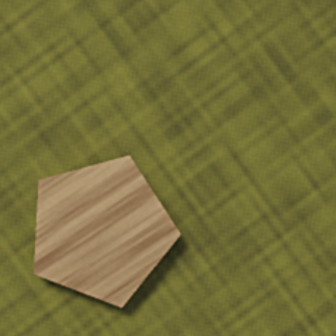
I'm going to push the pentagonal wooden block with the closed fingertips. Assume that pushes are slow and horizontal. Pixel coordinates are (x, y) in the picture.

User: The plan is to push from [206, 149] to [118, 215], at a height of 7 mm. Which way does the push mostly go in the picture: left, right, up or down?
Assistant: left

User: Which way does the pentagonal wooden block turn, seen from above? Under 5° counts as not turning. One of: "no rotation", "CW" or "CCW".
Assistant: no rotation
